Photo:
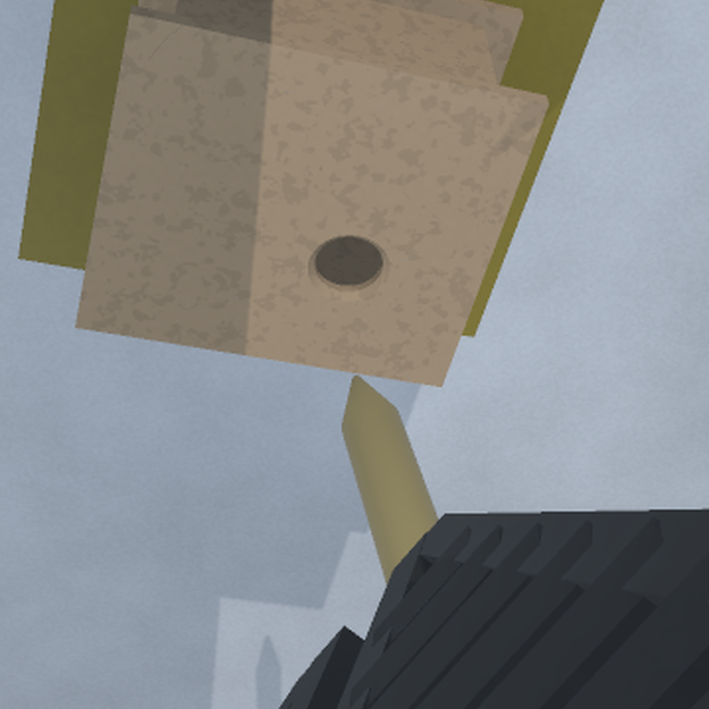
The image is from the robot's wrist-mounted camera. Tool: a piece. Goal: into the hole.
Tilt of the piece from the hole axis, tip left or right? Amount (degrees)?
left, 8.4 degrees

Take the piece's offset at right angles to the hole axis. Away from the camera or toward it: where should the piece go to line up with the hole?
Toward it

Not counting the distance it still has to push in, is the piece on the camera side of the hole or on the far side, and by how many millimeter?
On the far side, 3 mm.

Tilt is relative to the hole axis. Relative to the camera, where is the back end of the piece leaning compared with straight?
Toward the camera

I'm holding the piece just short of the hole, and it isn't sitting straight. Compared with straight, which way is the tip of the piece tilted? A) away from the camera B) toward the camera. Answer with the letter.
A

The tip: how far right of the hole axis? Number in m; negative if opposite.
0.000
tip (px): [356, 378]
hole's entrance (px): [348, 268]
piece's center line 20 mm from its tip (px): [401, 514]
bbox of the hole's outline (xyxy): [314, 241, 382, 295]
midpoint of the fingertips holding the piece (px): [454, 661]
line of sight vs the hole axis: 37.1 degrees
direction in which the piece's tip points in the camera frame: [-0.23, -0.39, 0.89]

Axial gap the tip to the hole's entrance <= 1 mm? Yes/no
no
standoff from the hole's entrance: 0.012 m
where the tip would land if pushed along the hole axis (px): [353, 297]
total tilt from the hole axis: 13.7 degrees
